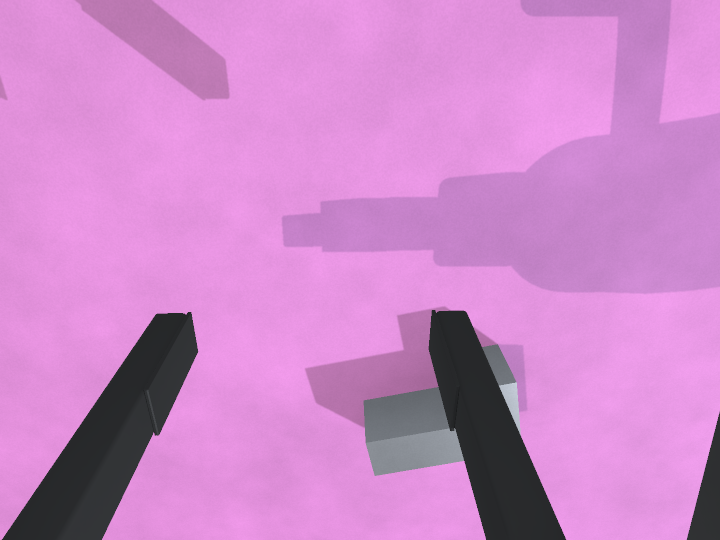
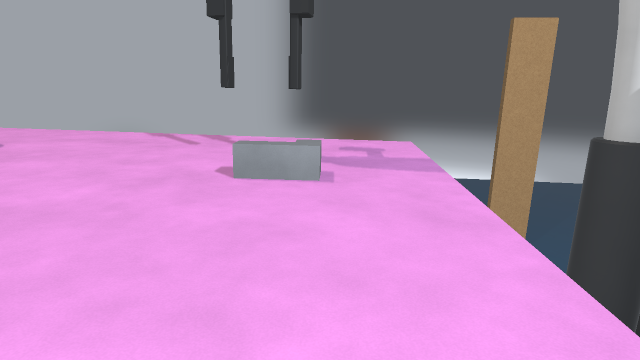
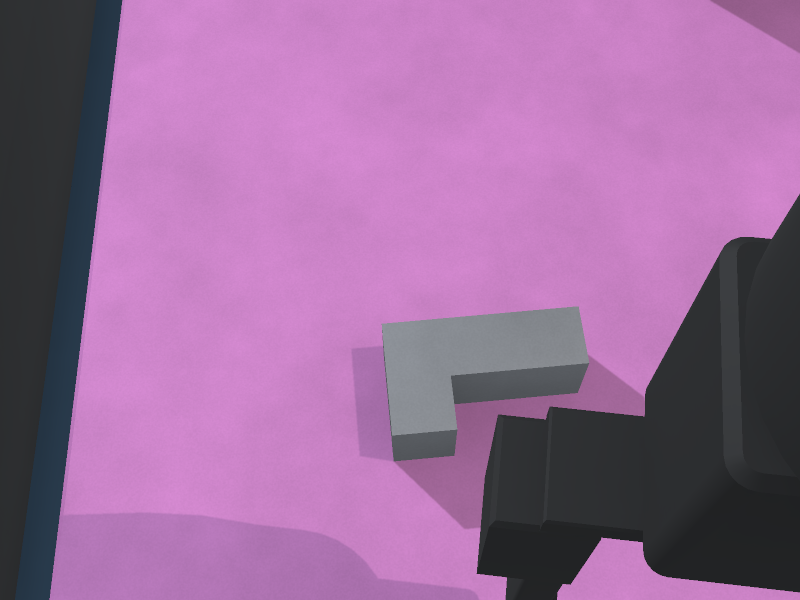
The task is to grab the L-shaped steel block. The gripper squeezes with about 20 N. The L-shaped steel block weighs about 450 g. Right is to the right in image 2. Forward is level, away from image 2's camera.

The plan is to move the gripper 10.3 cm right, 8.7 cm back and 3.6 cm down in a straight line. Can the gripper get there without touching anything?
Yes.
